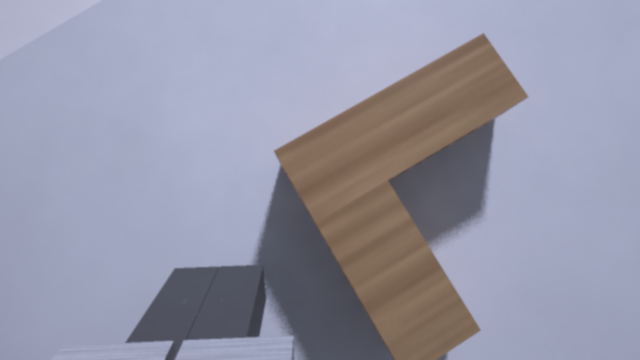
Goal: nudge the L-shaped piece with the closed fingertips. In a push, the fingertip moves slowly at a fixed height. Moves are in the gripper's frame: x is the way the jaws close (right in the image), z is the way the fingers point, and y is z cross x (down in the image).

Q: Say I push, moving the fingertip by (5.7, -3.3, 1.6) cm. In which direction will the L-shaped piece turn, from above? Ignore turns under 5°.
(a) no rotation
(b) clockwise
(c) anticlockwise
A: b

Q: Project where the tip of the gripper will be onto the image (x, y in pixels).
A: (389, 164)
